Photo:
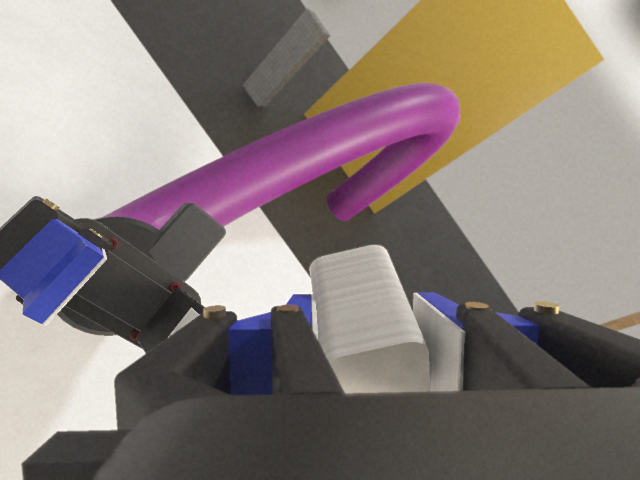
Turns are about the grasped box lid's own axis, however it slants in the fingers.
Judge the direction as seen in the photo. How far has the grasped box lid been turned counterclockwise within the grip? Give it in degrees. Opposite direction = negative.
13

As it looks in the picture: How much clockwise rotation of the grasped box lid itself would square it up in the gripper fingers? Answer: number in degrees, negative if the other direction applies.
13

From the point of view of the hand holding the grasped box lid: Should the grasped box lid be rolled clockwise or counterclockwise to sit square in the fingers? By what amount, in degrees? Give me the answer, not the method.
13° clockwise
